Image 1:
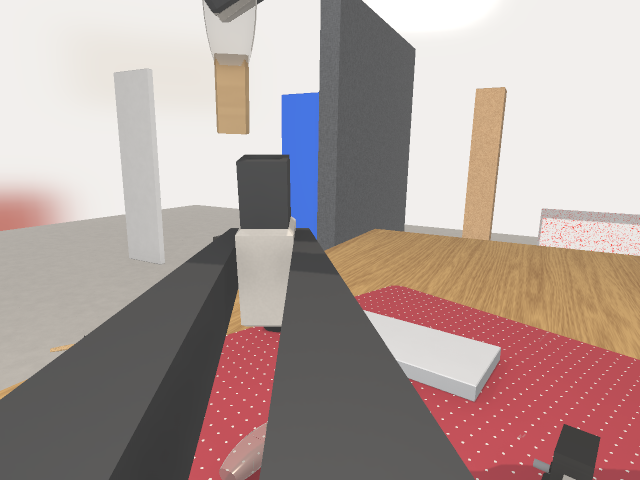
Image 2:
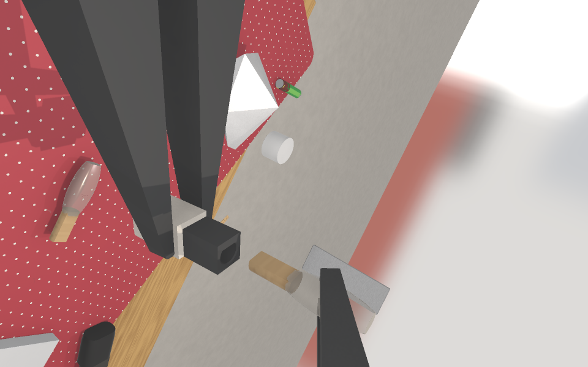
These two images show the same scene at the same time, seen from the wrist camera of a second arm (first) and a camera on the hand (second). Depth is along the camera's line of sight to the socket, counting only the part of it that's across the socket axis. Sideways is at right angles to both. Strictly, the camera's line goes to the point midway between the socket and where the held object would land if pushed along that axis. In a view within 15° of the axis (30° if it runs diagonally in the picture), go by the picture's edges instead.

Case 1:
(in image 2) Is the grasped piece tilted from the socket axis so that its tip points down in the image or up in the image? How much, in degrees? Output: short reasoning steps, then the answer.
Tip at (255, 260)
50 mm back along its center line: (356, 315)
If it were straight, that would be at (358, 311)
The difference has a component of 5.1 px down in the image
At about 2.69 px/mm, that's 5.1 / 2.69 = 1.9 mm
Its rear end leans asin(1.9 / 50) = 2° that way, so its tip points up in the image
=> 2° up

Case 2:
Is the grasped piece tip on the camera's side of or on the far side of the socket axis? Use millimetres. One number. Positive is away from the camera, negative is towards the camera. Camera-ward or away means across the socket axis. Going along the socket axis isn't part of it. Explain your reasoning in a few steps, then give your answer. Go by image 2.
Image 2: tip at (255, 260), socket at (229, 252)
Image 1: tip at (233, 133), socket at (264, 157)
Let g be the gap along the axis, d the offset away from image 2's camera, and s the offset downward in image 2
s ≈ -2.1 mm
In image 2 it looks 11.8 mm out along the axis: 0.85 g + 0.52 d = 11.8
In image 1 it looks -9.1 mm across the axis (right is positive): -0.63 d + 0.78 s = -9.1
Solving: g = 6.6 mm, d = 11.8 mm
=> 11.8

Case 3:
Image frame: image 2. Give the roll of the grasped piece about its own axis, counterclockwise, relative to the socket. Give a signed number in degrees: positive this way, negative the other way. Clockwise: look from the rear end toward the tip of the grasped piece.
4

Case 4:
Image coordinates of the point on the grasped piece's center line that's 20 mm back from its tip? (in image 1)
(231, 62)

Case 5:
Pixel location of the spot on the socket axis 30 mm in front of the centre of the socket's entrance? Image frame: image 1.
(259, 46)

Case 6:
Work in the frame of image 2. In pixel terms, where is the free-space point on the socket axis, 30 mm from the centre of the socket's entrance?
(288, 282)

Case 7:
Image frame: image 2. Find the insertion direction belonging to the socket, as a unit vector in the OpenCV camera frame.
[-0.84, -0.30, 0.45]

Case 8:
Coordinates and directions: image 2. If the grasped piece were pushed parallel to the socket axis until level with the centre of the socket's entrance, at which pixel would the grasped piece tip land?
(243, 254)

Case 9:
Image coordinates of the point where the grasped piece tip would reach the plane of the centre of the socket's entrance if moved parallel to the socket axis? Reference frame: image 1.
(234, 154)
